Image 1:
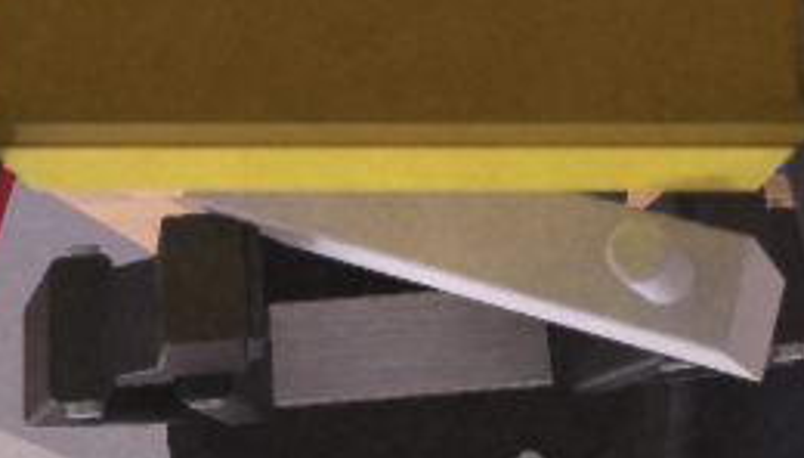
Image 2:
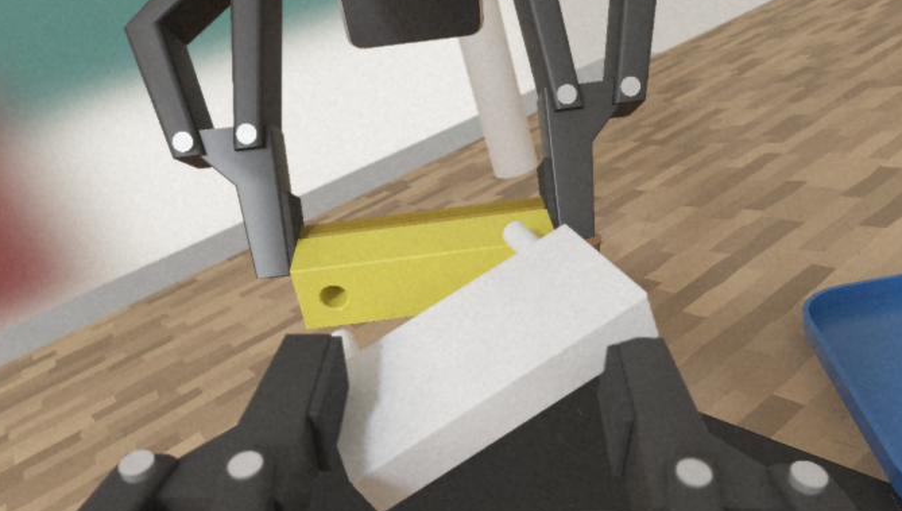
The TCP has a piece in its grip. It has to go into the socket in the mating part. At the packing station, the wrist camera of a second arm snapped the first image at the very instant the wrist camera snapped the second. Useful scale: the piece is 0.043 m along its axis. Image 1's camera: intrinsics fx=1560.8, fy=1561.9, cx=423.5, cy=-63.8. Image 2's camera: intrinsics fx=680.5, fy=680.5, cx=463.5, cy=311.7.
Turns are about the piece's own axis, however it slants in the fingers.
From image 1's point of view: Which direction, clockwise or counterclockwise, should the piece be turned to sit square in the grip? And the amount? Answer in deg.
Counterclockwise, 23 degrees
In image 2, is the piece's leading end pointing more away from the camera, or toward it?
Away
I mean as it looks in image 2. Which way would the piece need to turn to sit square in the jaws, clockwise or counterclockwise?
Clockwise
